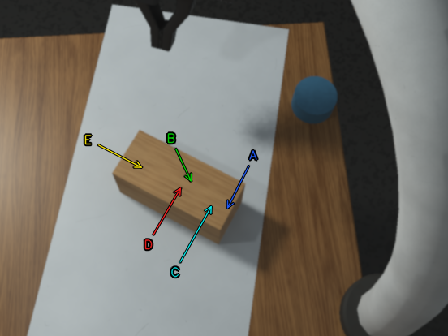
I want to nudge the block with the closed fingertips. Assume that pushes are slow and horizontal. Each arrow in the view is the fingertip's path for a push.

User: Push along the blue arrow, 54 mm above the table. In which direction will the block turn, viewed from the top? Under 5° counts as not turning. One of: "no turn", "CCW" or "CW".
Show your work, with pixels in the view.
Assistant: The push goes from [248, 165] to [227, 207].
In the view, it goes mostly down.
The center of mass is at [179, 188]. Projected to the push's height, it's at [179, 182].
The push's line passes right of the center of mass.
Pushing down, right of the center of mass, turns it clockwise.
Answer: CW
